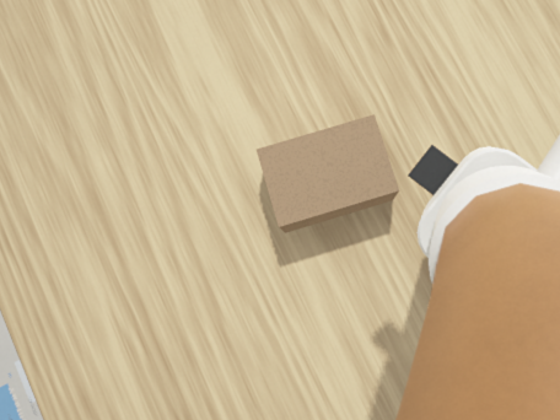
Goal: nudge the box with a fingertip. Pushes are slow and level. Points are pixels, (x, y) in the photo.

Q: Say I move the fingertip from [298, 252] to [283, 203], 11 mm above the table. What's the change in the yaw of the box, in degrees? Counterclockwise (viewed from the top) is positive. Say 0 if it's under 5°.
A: -26
